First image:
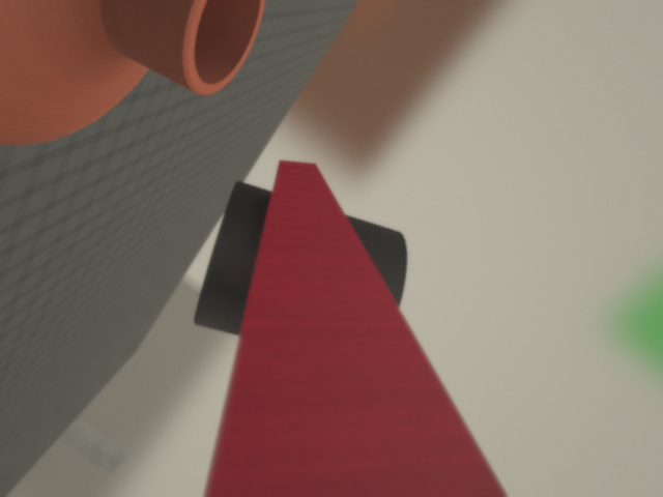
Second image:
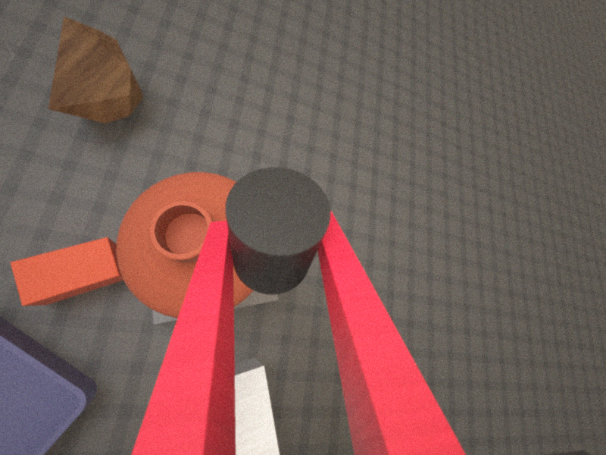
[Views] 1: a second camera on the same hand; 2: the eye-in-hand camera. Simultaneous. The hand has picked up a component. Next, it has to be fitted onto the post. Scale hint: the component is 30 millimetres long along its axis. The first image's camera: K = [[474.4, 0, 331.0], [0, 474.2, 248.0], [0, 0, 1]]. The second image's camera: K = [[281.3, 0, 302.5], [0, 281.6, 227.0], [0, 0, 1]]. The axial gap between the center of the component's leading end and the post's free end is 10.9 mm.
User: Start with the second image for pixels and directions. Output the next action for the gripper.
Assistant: Swing the component's back end 18.2° toward the bottom of the picture, pivoting on its leading end. Shift the component 32.2 mm left and 10.7 mm toward the top of the picture. Then push it straight on.
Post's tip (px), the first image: (229, 26)
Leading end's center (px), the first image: (215, 251)
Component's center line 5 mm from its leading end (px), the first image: (244, 259)
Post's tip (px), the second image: (181, 229)
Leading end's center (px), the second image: (272, 257)
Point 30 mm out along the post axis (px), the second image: (152, 206)
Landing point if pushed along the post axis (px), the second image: (270, 260)
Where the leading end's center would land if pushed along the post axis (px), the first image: (161, 221)
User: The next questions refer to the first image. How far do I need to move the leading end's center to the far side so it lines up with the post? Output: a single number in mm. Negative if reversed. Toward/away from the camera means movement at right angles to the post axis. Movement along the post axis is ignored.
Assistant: -9.3
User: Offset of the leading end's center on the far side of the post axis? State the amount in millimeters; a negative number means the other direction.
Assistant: 9.3
